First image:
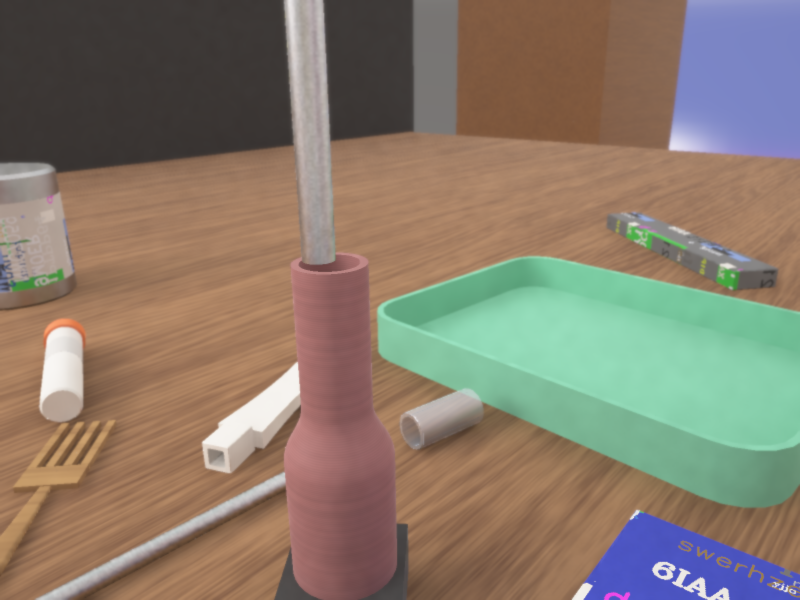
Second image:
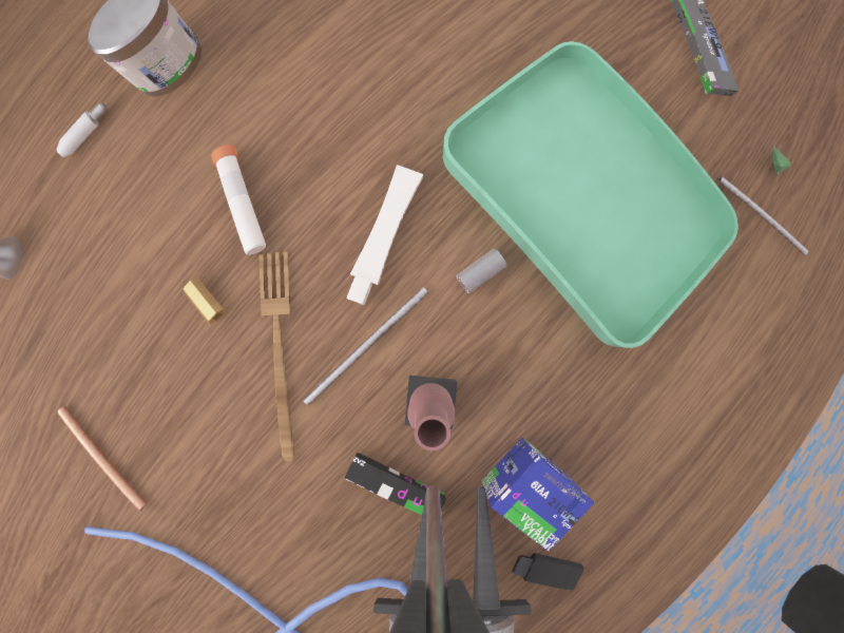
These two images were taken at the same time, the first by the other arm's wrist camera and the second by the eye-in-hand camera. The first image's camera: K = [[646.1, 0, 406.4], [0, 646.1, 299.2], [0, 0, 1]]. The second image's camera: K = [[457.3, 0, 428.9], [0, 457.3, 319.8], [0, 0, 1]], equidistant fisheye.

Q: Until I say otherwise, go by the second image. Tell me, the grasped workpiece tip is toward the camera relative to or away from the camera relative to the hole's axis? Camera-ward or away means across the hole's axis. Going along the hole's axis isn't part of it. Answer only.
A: away
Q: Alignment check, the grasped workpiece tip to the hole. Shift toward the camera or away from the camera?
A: toward
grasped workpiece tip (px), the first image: (318, 259)
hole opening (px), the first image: (329, 262)
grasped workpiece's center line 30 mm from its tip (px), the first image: (306, 52)
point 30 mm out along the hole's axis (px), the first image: (321, 98)
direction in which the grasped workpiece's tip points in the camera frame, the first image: [0.01, 0.94, 0.34]
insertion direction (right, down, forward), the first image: [0.01, 0.94, 0.34]
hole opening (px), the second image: (432, 433)
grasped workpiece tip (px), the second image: (433, 491)
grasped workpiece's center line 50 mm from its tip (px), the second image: (435, 548)
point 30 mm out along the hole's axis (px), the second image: (433, 453)
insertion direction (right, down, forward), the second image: [-0.01, 0.01, 1.00]
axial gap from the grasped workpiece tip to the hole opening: 7 mm
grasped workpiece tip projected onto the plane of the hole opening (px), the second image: (432, 485)
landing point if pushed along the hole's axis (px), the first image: (321, 303)
